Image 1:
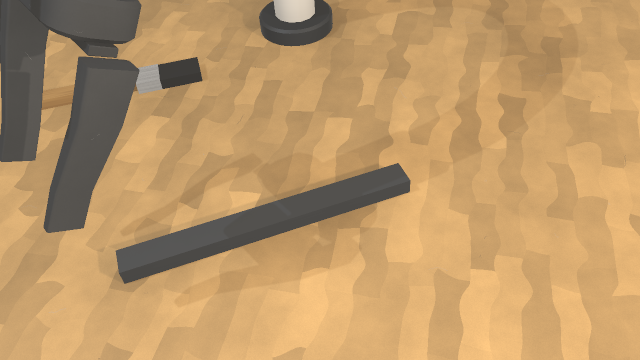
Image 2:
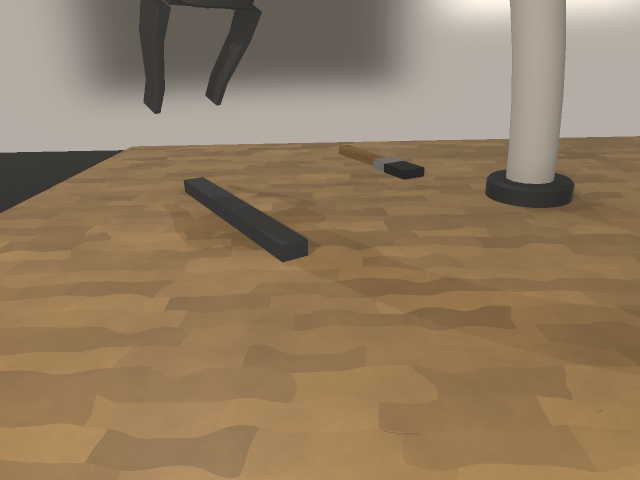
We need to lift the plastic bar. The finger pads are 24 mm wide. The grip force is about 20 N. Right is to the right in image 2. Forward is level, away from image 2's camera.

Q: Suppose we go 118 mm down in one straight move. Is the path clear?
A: No.
